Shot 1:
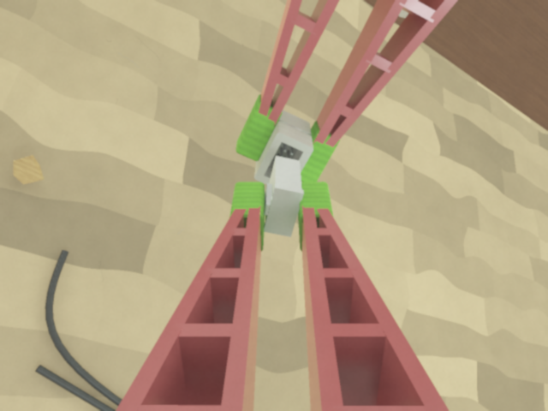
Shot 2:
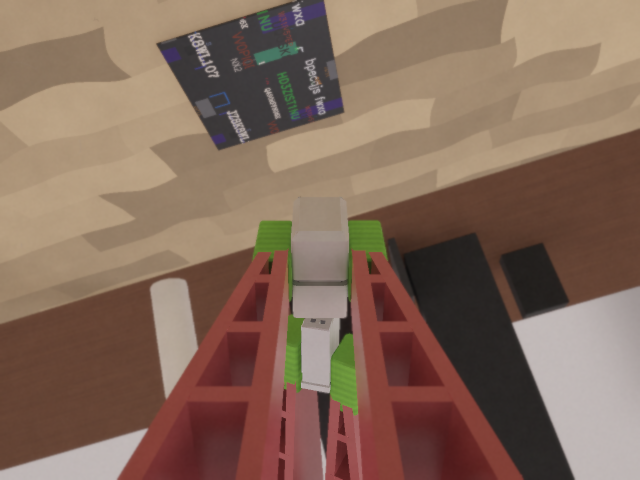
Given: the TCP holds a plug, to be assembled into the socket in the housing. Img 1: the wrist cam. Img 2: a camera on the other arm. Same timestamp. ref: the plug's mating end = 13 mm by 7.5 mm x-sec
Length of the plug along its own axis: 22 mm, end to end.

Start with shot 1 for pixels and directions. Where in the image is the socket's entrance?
[283, 163]
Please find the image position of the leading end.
[283, 176]
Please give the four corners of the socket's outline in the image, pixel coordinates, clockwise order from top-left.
[281, 141], [303, 151], [285, 184], [263, 175]
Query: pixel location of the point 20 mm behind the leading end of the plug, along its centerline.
[283, 208]
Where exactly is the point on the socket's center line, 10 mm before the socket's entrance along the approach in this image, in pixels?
[283, 178]
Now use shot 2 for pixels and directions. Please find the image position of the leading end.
[321, 312]
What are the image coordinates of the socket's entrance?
[320, 293]
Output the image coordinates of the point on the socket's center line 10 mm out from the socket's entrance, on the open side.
[320, 323]
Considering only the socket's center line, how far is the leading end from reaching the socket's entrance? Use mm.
7.0 mm
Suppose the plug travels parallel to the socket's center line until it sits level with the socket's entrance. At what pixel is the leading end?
[321, 291]
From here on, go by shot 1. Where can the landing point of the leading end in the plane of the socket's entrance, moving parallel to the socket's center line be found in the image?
[282, 166]
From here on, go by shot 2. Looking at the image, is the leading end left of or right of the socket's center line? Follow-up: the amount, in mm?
right, 0.3 mm
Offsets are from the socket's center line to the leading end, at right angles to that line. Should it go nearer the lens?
Yes
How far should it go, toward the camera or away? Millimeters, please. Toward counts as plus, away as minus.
+0.9 mm
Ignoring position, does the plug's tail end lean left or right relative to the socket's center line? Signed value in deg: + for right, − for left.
0
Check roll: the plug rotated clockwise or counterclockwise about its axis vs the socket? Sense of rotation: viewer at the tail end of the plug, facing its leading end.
counterclockwise
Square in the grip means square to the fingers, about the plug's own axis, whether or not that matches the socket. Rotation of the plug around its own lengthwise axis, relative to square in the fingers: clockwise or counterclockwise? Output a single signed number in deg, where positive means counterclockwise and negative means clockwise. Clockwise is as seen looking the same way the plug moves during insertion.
-13
